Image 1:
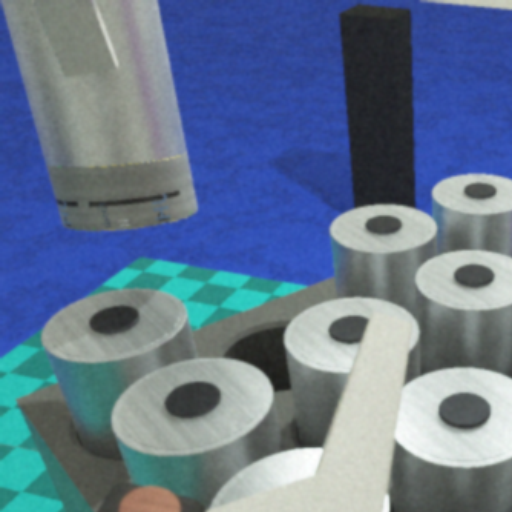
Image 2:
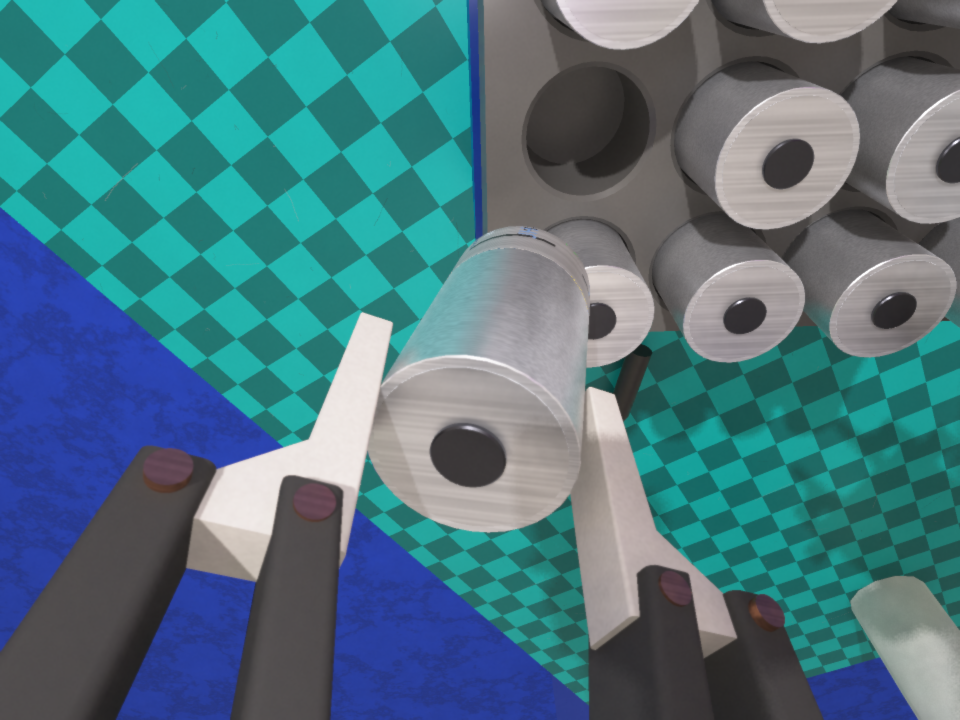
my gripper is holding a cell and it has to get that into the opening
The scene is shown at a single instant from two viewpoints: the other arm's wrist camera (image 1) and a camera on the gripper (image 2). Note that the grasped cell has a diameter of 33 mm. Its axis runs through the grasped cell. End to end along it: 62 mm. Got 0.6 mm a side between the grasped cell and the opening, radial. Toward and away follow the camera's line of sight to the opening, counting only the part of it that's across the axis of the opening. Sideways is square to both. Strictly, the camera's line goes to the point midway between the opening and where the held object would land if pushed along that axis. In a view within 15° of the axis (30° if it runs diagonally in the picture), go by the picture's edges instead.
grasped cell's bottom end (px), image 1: (132, 217)
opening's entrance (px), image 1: (279, 353)
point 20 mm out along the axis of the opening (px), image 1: (269, 297)
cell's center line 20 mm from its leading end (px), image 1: (114, 138)
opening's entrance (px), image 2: (588, 136)
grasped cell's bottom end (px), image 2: (520, 293)
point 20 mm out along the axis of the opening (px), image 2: (603, 158)
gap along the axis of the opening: 4.4 cm
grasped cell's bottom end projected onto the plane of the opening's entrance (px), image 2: (507, 222)
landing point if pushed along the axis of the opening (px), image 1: (169, 352)

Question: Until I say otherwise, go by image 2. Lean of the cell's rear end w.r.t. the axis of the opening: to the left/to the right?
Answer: left

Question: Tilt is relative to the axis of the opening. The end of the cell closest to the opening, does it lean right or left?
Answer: It leans right.

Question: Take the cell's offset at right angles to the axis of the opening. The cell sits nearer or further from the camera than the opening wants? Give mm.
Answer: Further, 14 mm.

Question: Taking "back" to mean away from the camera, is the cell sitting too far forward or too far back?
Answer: too far back

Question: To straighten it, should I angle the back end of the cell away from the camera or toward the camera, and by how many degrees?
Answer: Away from the camera, 10.1 degrees

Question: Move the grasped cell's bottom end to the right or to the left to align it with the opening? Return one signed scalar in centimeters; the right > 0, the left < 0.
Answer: 3.0

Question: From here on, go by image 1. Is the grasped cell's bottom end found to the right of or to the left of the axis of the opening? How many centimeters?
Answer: 3.0 cm left

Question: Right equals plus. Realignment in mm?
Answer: 30 mm
